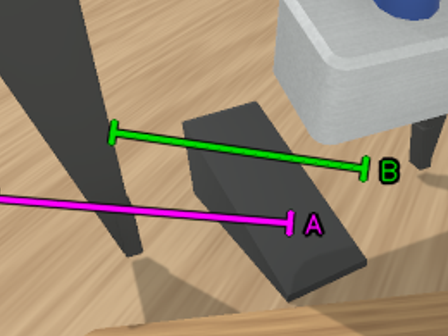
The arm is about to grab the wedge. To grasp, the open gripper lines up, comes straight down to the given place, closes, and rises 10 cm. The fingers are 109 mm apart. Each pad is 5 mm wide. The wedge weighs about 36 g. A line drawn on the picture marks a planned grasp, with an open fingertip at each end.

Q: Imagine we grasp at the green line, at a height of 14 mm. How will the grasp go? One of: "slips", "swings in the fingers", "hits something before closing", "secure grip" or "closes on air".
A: slips
